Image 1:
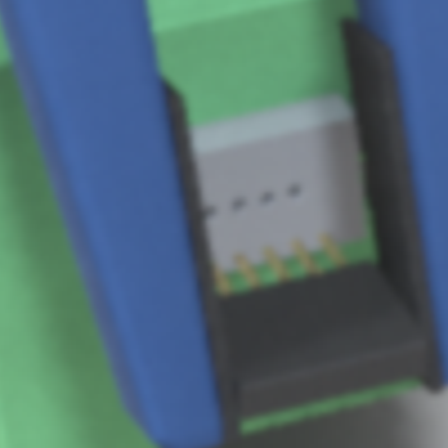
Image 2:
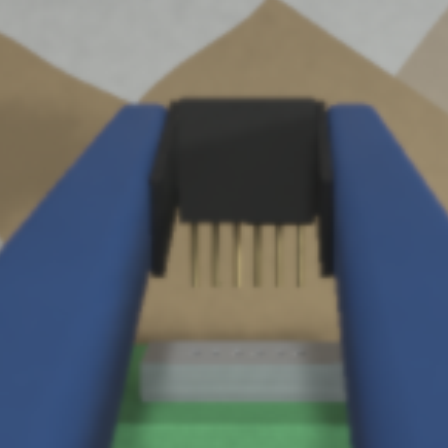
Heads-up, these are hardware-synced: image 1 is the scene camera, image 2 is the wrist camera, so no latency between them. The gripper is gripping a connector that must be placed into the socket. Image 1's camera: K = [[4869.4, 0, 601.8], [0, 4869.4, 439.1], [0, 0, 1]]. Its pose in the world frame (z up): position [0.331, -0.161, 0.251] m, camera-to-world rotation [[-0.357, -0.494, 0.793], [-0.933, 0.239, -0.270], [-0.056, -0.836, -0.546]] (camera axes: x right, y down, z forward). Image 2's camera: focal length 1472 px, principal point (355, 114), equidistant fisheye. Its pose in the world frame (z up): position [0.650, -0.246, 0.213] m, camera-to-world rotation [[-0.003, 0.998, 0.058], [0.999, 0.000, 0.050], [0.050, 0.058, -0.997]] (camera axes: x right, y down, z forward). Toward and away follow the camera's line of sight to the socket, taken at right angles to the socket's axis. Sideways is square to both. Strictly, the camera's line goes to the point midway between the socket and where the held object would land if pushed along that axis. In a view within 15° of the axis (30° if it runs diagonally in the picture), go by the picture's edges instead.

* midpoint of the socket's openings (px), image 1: (225, 209)
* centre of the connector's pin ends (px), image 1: (253, 253)
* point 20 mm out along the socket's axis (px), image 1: (295, 318)
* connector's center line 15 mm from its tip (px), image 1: (306, 337)
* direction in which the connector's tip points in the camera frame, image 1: [-0.36, -0.49, 0.79]
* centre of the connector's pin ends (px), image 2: (247, 286)
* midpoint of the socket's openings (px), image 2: (247, 352)
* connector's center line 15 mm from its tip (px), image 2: (247, 163)
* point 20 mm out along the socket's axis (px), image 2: (246, 189)
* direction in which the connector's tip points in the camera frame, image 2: [0.00, 1.00, 0.06]
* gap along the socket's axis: 8 mm
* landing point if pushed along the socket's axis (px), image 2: (248, 352)
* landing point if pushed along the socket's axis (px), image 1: (225, 210)
